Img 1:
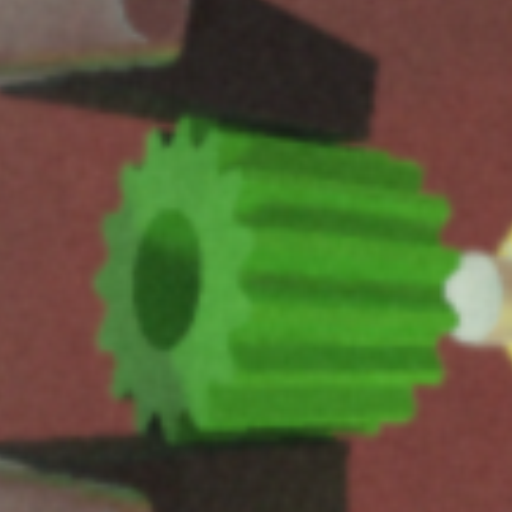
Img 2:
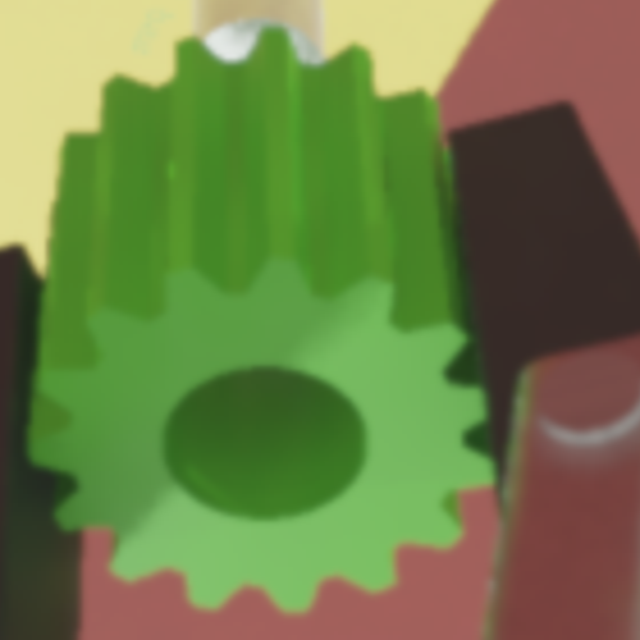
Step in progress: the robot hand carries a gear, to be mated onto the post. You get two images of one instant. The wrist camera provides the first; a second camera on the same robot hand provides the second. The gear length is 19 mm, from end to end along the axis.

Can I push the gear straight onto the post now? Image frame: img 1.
Yes. It's lined up and straight, so guide it straight on.
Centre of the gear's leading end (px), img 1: [367, 292]
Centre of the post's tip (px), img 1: [470, 298]
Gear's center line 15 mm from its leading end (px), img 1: [209, 282]
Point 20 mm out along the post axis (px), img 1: [283, 287]
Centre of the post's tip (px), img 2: [258, 76]
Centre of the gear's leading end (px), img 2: [259, 202]
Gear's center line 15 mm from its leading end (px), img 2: [263, 392]
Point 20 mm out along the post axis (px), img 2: [261, 303]
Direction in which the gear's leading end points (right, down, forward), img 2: [0.02, -0.62, 0.79]
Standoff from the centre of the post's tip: 11.7 mm
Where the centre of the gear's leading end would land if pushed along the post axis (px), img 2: [258, 76]
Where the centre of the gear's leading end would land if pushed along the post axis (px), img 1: [470, 298]
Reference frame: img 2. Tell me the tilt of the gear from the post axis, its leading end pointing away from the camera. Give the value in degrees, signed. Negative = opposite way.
0
